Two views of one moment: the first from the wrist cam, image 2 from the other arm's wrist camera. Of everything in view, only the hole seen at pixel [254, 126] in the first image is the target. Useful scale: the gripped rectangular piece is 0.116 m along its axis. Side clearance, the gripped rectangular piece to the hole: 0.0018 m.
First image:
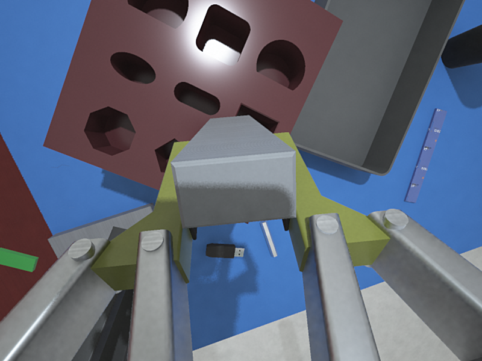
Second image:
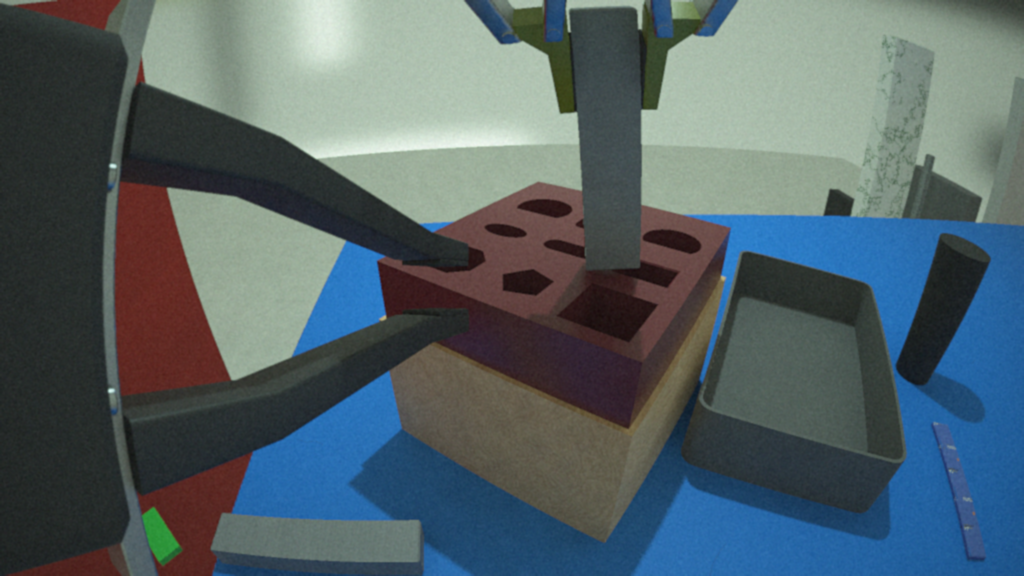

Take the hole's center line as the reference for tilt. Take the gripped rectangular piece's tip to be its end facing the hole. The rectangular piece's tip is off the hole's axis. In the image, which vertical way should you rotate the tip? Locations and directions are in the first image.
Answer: Down
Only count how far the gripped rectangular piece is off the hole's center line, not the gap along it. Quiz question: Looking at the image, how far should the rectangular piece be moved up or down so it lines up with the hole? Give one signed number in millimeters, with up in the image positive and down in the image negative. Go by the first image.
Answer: +1.6 mm
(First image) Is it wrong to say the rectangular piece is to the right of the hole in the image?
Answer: Yes
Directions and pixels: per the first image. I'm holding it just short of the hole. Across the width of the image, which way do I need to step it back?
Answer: To the right.
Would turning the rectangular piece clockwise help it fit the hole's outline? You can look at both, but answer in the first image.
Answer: Yes.
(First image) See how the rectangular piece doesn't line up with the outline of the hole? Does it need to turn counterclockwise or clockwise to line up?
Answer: clockwise
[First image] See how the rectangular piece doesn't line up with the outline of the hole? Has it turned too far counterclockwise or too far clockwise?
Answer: counterclockwise
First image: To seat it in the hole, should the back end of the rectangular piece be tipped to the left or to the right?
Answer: right
